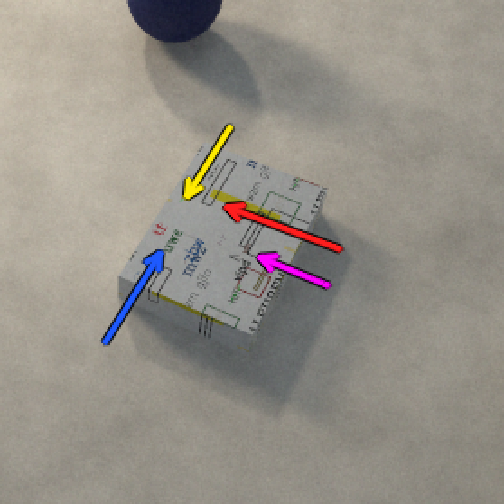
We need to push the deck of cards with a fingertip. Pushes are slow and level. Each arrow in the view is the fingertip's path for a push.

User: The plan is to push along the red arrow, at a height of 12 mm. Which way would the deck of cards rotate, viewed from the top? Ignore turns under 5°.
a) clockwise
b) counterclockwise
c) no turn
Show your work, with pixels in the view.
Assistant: The push goes from (339, 249) to (227, 207).
In the view, it goes mostly left.
The center of mass is at (224, 242).
The push's line passes above the center of mass.
Pushing left, above the center of mass, turns it counterclockwise.
Answer: b
